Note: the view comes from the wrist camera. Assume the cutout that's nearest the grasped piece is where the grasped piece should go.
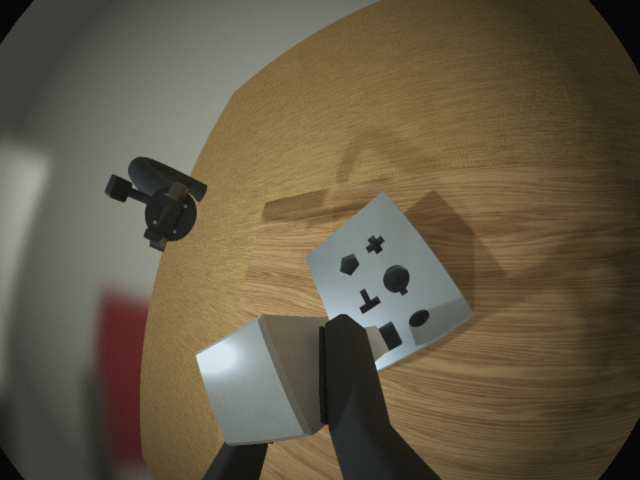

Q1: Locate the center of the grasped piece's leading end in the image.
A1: [369, 344]
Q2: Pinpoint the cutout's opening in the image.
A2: [386, 338]
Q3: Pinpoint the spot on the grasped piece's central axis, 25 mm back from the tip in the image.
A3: [357, 349]
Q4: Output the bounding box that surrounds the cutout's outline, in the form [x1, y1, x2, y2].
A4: [370, 320, 403, 355]
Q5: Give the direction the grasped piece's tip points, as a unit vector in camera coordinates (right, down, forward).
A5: [0.48, 0.28, 0.83]
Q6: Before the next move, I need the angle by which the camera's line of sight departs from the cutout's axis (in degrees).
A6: 21
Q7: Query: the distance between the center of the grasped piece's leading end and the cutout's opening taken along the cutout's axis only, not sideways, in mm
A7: 32
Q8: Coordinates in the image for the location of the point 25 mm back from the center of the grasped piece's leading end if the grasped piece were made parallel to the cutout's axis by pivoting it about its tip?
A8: [349, 346]
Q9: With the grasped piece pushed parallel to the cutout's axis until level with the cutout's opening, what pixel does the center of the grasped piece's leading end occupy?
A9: [387, 342]
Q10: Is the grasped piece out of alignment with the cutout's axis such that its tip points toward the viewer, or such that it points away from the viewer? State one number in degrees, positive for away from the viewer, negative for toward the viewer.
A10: 10
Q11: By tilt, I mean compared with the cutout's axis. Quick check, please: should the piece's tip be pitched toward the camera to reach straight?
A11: Yes
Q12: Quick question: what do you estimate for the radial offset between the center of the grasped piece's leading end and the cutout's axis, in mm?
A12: 3
